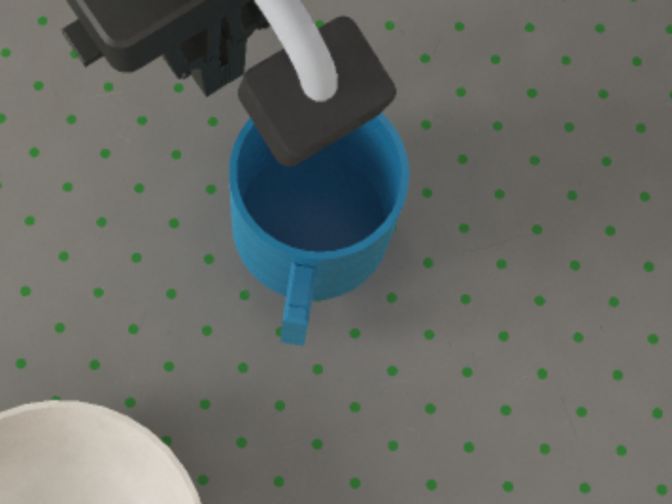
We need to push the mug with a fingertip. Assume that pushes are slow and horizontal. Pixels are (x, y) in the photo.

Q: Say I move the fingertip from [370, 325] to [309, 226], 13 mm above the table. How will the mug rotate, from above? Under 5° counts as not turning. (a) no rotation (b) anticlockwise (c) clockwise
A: a
